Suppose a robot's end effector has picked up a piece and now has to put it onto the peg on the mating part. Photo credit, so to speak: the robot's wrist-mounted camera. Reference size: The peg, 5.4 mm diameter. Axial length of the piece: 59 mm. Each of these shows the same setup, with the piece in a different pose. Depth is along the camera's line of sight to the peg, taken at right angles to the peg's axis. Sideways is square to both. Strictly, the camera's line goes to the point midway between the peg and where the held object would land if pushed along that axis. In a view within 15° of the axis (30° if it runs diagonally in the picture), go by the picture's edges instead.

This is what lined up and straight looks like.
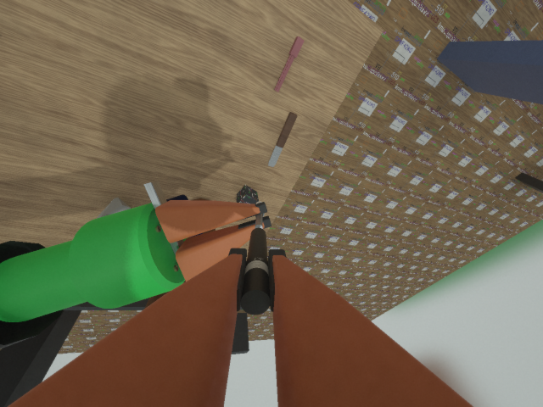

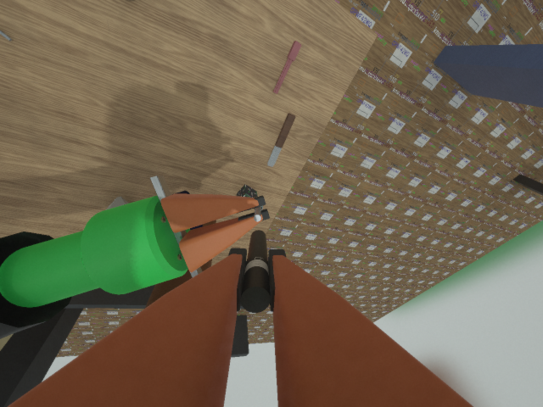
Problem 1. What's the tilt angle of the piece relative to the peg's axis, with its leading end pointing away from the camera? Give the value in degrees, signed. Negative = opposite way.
2

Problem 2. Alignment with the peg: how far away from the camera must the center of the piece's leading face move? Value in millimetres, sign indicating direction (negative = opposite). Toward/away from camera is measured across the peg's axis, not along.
-6

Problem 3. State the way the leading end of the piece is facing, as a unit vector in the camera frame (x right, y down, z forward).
[-0.05, -0.19, 0.98]

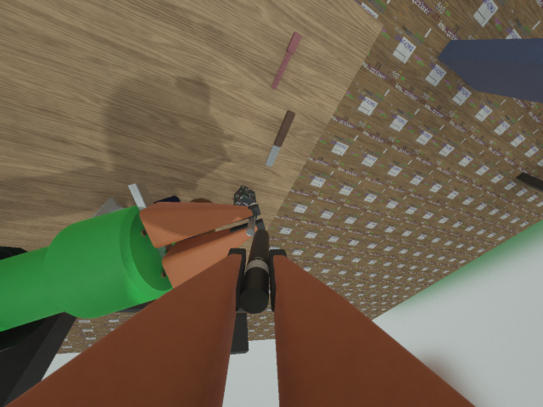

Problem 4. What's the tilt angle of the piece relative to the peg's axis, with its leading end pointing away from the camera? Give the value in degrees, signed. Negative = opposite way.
2

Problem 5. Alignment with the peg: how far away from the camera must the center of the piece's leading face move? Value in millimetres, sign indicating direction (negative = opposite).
-1

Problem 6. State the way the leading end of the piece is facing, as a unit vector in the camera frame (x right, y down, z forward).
[-0.01, -0.21, 0.98]

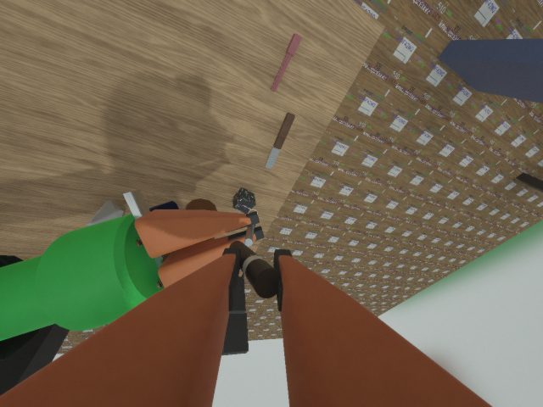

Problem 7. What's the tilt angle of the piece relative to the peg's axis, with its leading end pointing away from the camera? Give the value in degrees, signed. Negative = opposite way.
18

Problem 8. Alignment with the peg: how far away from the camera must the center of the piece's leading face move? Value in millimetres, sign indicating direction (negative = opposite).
-4

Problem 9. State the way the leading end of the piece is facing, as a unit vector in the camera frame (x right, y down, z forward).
[-0.36, 0.02, 0.93]

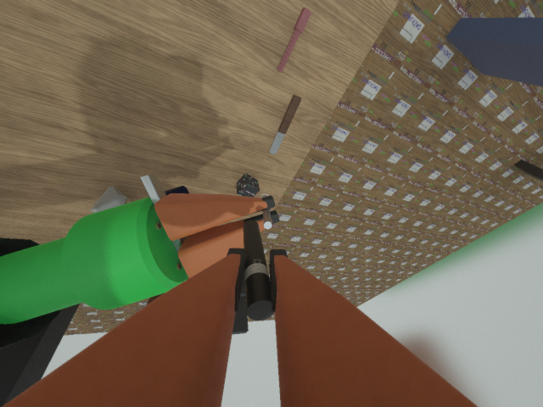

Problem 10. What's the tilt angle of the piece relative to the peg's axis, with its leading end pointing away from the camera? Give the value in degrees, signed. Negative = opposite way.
-6

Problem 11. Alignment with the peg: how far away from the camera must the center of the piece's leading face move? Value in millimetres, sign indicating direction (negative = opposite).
1

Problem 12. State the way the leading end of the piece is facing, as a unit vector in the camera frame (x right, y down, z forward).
[-0.16, -0.39, 0.91]

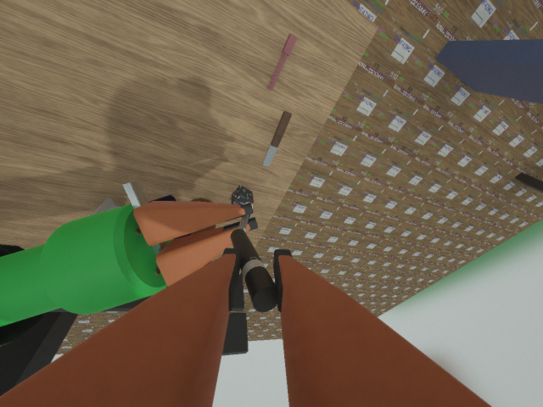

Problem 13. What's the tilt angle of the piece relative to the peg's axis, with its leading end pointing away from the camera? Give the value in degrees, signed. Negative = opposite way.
5

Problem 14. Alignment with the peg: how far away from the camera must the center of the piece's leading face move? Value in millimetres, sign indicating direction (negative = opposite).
-1

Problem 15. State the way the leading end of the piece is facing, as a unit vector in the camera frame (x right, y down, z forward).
[-0.33, -0.22, 0.92]

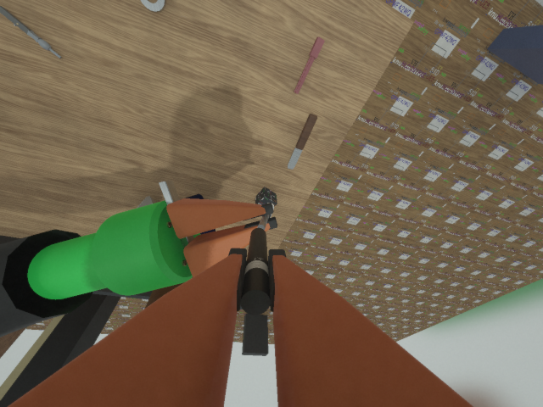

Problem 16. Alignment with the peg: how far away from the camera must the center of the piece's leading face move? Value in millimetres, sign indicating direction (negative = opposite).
0

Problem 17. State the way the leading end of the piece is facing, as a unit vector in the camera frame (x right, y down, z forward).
[-0.05, -0.23, 0.97]

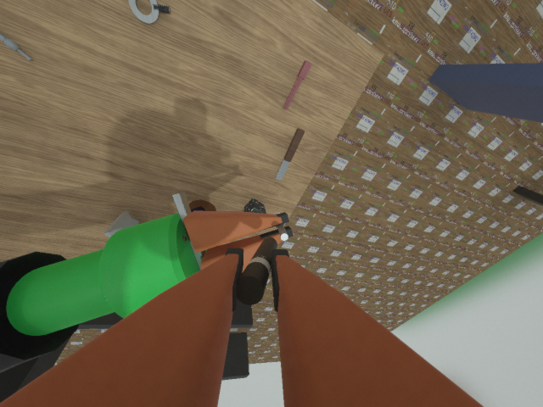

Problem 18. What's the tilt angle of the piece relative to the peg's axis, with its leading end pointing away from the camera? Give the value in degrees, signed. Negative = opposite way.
8

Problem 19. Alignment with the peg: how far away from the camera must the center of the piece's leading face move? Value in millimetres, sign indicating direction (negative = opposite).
3

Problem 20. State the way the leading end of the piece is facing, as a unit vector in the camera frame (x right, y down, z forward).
[0.11, -0.05, 0.99]
